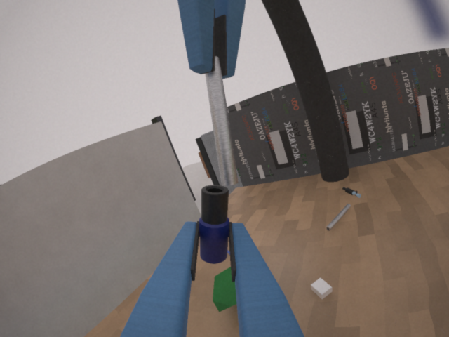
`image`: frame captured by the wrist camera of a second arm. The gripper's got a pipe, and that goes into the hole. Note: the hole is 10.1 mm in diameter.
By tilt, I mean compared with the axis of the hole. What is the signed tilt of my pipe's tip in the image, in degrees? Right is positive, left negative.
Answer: 11°
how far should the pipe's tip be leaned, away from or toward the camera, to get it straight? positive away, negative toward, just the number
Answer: +8°
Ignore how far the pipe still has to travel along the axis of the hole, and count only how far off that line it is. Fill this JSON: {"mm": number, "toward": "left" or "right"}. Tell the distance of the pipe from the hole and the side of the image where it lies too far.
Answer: {"mm": 9, "toward": "right"}
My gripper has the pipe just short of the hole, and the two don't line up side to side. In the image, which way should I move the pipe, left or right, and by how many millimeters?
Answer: Left, 9 mm
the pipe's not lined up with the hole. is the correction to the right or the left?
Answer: to the left
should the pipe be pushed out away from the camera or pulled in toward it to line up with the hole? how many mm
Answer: pushed out away from the camera, 11 mm
